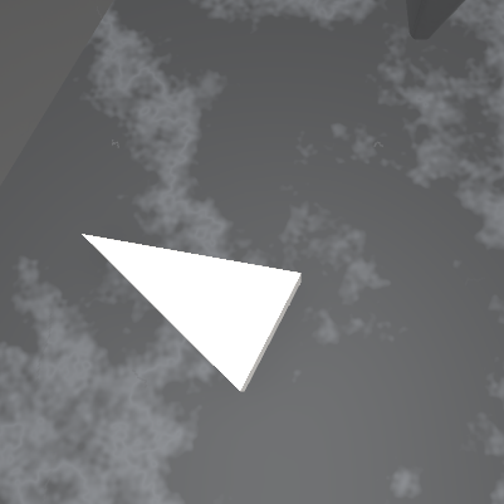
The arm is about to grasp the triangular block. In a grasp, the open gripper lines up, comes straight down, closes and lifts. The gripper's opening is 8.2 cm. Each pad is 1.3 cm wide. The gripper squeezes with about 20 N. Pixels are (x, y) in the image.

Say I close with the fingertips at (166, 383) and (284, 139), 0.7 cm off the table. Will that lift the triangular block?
Yes.
